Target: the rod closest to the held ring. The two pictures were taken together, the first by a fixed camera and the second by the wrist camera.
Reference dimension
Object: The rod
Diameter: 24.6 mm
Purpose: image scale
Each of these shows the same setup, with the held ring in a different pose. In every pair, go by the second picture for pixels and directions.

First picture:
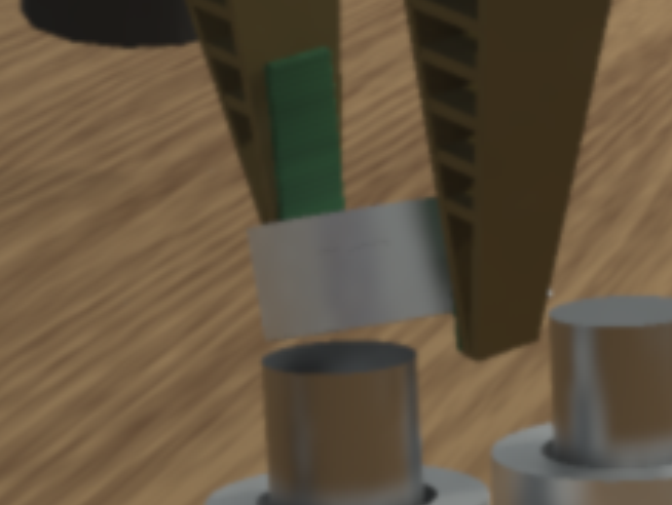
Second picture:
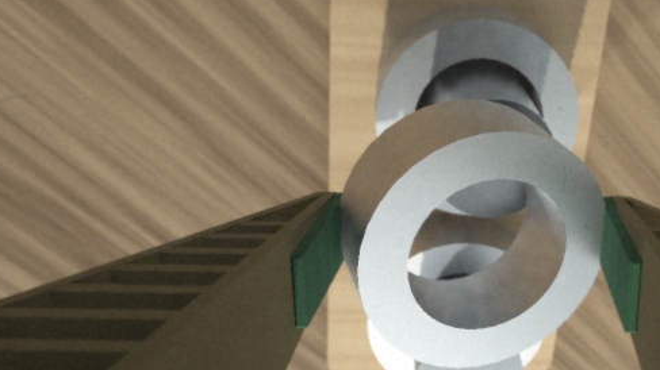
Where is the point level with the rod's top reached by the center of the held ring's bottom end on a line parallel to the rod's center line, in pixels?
(453, 200)

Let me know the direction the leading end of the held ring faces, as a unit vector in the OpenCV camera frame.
[-0.36, -0.42, 0.83]

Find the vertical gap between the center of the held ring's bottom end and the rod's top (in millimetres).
6.0 mm

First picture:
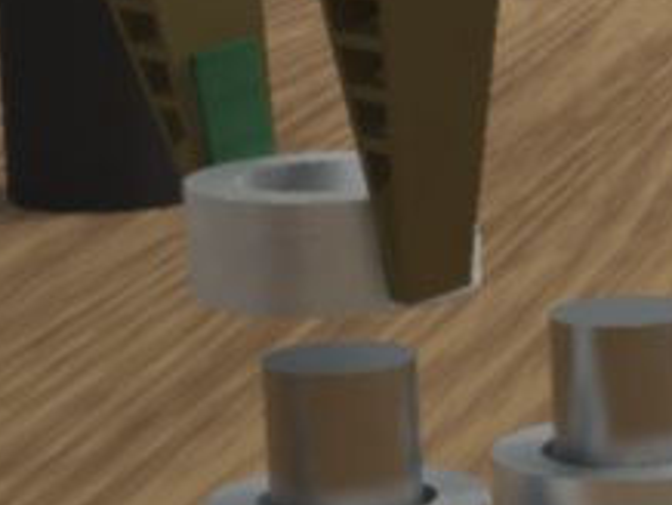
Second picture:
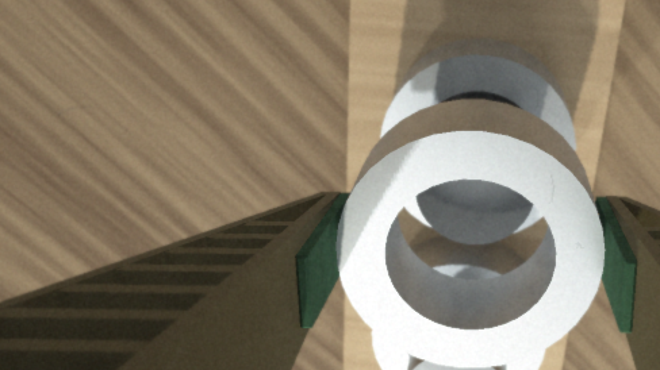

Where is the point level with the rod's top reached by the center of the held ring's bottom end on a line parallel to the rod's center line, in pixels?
(475, 191)

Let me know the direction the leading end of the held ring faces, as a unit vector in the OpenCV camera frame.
[0.01, -0.43, 0.90]

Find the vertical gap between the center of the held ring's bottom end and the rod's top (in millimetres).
10.9 mm
